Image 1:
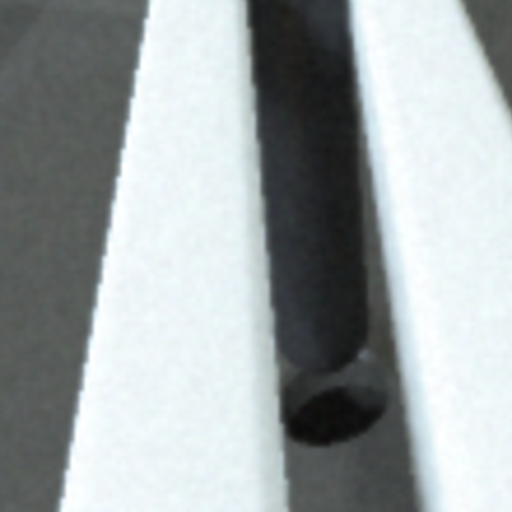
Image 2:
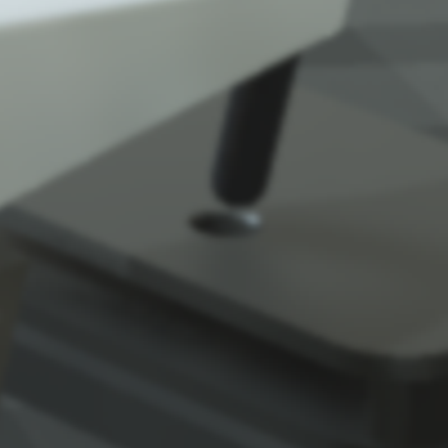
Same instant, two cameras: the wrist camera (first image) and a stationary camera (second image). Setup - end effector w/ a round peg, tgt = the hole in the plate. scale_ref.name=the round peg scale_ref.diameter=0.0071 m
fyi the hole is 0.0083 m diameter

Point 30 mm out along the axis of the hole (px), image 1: [220, 53]
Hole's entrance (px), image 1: [331, 395]
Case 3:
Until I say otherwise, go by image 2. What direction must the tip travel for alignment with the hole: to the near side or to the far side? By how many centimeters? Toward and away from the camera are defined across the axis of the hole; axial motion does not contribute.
Near side, 0.10 cm
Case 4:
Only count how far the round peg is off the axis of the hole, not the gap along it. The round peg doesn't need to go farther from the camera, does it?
No, it doesn't.
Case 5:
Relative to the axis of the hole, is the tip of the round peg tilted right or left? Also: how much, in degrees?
Left, 8°
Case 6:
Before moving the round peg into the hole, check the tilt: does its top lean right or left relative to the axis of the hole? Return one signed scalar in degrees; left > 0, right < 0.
-8
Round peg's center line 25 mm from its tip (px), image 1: [302, 65]
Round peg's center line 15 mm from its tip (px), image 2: [260, 94]
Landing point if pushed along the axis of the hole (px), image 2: [232, 221]
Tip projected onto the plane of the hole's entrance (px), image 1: [329, 382]
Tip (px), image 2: [233, 204]
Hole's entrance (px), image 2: [224, 223]
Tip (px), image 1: [322, 360]
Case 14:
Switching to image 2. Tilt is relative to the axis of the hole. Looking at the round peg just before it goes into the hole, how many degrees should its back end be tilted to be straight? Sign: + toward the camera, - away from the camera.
-8°
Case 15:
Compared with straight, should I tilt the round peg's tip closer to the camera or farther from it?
Closer to the camera.
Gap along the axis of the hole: 0.21 cm
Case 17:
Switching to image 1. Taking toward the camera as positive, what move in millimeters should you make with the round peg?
1.3 mm
